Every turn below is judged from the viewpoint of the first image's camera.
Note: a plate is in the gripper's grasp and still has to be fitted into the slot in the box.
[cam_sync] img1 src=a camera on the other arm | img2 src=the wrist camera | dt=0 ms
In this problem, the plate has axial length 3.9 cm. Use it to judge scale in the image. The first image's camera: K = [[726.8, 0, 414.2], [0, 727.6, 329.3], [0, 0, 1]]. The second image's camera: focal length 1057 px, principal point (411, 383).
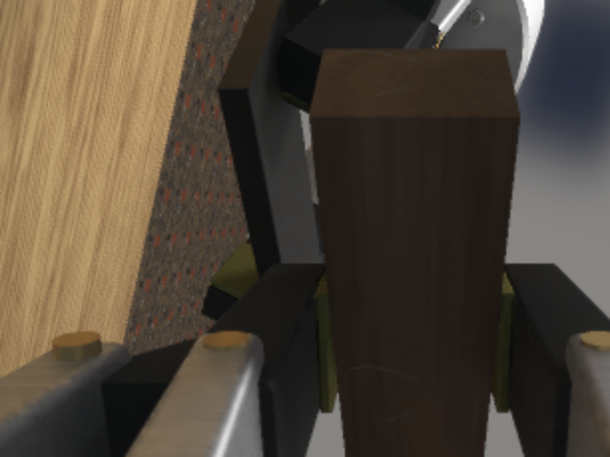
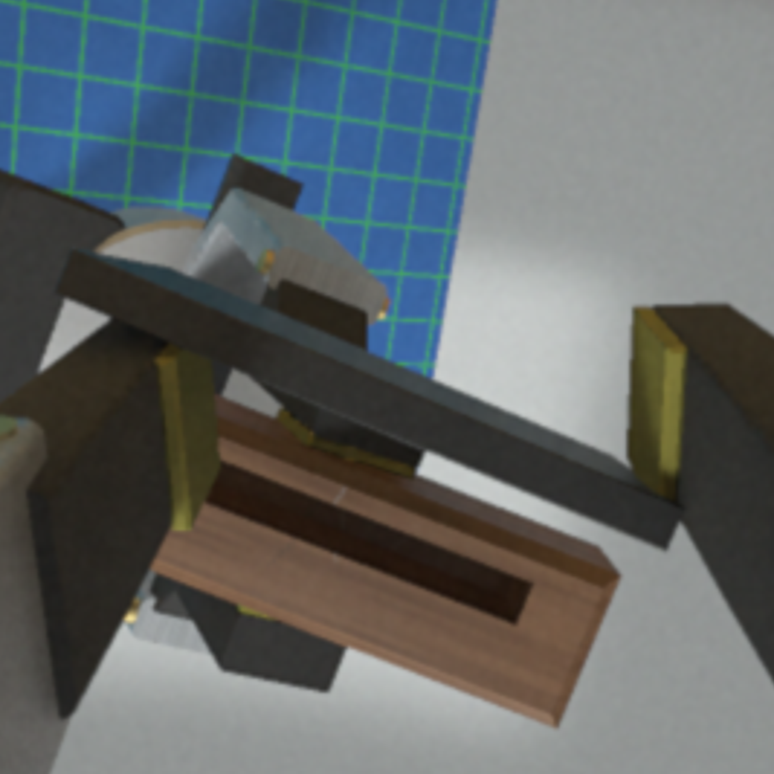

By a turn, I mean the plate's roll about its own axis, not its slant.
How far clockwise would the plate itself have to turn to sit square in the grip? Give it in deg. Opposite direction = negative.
24.3
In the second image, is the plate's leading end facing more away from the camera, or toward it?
Away
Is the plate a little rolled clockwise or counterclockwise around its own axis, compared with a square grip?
Counterclockwise
